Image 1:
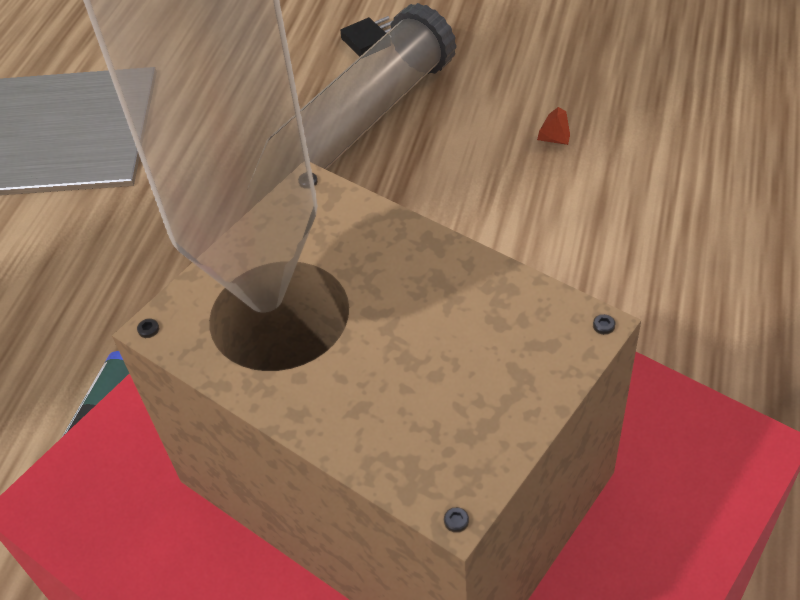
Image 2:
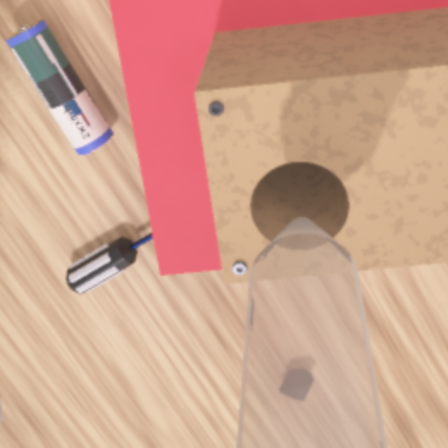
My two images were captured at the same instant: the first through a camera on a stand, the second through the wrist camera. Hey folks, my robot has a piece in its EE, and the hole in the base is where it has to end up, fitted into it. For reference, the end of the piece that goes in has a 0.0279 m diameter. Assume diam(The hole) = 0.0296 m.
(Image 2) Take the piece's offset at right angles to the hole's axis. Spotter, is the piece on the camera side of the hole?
No

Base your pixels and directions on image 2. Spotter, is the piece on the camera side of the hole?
No

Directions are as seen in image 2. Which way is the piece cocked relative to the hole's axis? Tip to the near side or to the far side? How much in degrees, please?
0 deg

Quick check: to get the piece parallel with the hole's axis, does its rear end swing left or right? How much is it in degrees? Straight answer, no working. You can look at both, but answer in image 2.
0 deg
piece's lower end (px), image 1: x=265, y=299
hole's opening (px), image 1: x=279, y=313
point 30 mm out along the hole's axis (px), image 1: x=253, y=213
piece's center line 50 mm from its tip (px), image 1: x=213, y=106
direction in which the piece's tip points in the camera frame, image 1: [0.07, 0.64, 0.77]
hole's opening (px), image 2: x=299, y=206
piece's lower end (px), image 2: x=301, y=227
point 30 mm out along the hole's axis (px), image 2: x=302, y=266
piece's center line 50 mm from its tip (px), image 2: x=307, y=351
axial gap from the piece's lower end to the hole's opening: 7 mm
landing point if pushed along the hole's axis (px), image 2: x=301, y=214
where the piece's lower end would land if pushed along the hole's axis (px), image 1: x=271, y=321
